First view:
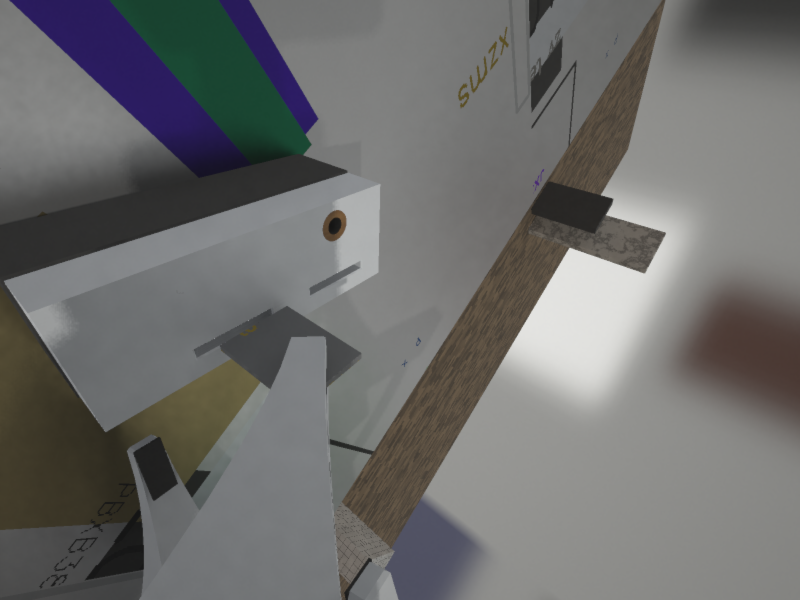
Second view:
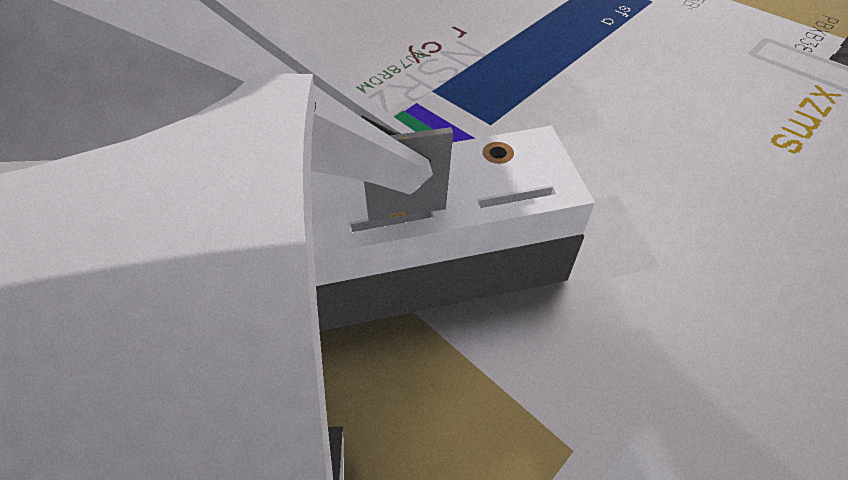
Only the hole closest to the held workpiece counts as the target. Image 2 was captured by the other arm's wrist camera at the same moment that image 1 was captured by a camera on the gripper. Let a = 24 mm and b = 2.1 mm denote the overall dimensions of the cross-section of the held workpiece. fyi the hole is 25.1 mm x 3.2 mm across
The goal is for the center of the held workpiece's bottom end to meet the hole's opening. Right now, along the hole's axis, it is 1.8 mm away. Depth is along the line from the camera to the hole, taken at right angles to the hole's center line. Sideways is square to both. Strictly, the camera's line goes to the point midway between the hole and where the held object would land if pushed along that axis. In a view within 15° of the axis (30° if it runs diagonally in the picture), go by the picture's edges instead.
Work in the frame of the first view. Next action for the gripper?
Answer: Tilt the held workpiece's tail end 4 deg closer to the camera, pivoting on its leading end. Shift the held workpiece 0.46 cm down in the image and 0.24 cm closer to the camera. Then push it straight in.
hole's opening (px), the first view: (237, 332)
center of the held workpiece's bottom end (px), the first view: (255, 326)
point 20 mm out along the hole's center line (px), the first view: (279, 365)
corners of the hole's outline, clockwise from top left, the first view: (194, 350), (271, 309), (273, 317), (197, 358)
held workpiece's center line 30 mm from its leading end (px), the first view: (327, 376)
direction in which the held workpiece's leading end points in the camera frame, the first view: [-0.80, -0.42, 0.42]
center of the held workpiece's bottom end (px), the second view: (407, 212)
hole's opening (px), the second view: (391, 219)
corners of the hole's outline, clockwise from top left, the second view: (350, 223), (429, 208), (431, 216), (351, 231)
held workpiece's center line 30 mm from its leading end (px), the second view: (406, 141)
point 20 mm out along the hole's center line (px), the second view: (384, 174)
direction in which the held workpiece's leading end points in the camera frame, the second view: [-0.02, 0.57, 0.82]
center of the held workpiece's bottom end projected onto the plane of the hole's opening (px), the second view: (407, 216)
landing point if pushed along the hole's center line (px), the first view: (252, 324)
